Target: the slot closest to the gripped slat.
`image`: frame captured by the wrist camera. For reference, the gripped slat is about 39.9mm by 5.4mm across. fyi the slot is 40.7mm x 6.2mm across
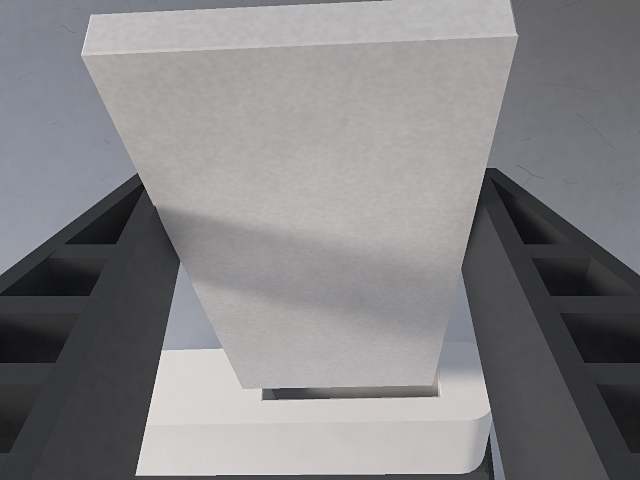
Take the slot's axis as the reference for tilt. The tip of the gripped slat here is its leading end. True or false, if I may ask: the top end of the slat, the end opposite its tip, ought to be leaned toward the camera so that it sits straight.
False

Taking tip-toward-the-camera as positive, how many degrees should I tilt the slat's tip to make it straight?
5 degrees

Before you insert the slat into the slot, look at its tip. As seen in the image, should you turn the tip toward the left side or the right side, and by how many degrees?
The right side, 3 degrees

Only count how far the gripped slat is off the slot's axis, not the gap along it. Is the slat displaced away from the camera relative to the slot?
No

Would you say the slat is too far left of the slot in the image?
Yes

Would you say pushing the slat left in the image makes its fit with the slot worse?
Yes

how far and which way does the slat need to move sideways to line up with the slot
2.3 mm right
